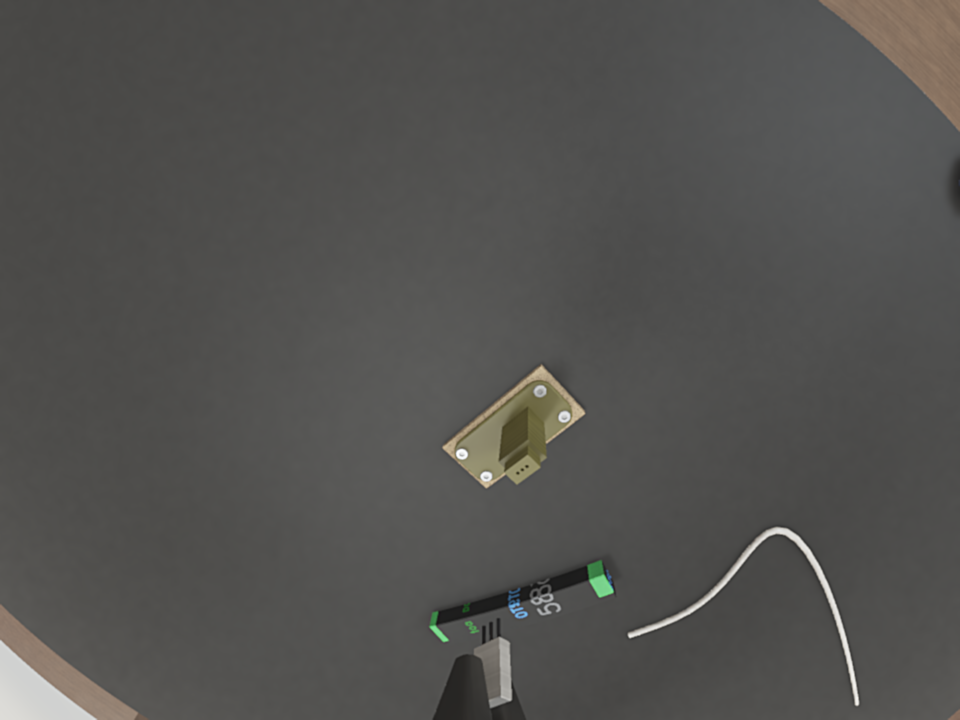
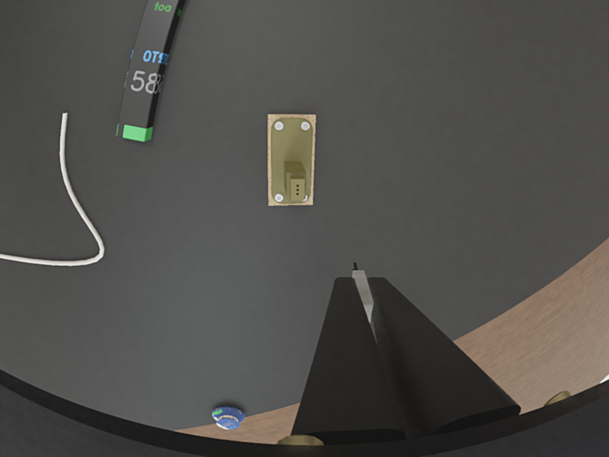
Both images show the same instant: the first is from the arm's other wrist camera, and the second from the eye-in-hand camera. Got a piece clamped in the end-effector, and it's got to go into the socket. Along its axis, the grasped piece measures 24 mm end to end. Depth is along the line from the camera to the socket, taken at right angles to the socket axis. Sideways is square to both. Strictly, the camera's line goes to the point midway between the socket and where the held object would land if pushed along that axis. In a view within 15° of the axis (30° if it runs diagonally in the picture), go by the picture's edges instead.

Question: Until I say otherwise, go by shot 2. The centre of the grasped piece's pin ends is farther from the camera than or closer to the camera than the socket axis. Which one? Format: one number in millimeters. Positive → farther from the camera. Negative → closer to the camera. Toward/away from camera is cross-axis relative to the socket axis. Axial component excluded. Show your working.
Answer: Shot 2: tip at (353, 269), socket at (297, 189)
Shot 1: tip at (491, 622), socket at (522, 470)
Let g be the gap along the axis, d the offset away from shot 2's camera, and s the offset to the right in shot 2
s ≈ 9.5 mm
In shot 2 it looks 30.8 mm out along the axis: 0.31 g + 0.95 d - 0.08 s = 30.8
In shot 1 it looks 40.7 mm out along the axis: 0.54 g - 0.77 d - 0.35 s = 40.7
Solving: g = 88.0 mm, d = 4.5 mm
So: 4.5
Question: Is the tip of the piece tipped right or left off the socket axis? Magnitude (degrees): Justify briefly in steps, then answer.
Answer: Tip at (353, 269)
10 mm back along its center line: (358, 287)
If it were straight, that would be at (362, 286)
The difference has a component of 3.7 px left
At about 3.25 px/mm, that's 3.7 / 3.25 = 1.1 mm
Its rear end leans asin(1.1 / 10) = 6° that way, so its tip points right
So: right, 6°
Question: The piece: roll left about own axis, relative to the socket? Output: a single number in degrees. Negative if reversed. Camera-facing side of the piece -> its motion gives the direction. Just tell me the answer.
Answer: 0
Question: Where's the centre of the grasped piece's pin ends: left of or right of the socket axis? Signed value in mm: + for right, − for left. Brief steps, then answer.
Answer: Tip at (353, 269), socket at (297, 189)
Gap along the axis ≈ 88.0 mm
Pushed straight in, it lands at (315, 190)
Its miss has a component of 16.0 px right
Scale that way ≈ 1.69 px/mm
Offset = 16.0 / 1.69 = 9.5 mm
So: 9.5
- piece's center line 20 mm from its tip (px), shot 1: (491, 689)
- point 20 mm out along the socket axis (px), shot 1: (521, 498)
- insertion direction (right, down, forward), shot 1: [0.08, -0.33, 0.94]
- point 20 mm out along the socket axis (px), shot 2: (301, 201)
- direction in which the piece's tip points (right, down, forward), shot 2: [0.00, -0.41, 0.91]
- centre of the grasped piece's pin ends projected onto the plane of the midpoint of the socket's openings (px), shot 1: (506, 453)
